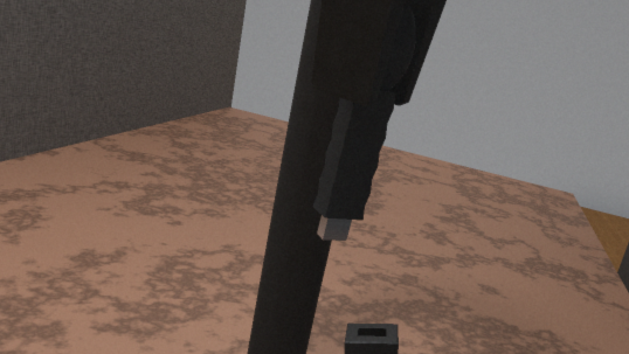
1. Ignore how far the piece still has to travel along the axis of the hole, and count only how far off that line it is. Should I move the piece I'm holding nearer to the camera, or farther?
I should move it nearer.
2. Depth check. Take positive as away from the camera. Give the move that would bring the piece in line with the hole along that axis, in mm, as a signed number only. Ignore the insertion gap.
-1
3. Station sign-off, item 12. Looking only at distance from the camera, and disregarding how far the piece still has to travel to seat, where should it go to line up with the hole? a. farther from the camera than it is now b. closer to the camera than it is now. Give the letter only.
b
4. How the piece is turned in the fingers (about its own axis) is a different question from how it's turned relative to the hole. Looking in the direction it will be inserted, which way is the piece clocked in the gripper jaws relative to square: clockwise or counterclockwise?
Clockwise
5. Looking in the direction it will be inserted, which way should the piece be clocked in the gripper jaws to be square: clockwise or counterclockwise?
Counterclockwise
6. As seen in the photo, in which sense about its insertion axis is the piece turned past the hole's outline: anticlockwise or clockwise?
anticlockwise
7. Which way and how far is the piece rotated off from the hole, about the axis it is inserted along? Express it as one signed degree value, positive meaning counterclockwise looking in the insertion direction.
+31.2°
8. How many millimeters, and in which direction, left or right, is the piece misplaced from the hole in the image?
10 mm, left
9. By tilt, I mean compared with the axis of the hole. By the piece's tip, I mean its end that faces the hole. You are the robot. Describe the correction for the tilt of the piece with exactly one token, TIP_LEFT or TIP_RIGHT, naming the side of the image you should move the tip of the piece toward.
TIP_RIGHT
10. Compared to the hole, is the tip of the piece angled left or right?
Left.
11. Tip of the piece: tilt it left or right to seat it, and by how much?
Right by 14.8°
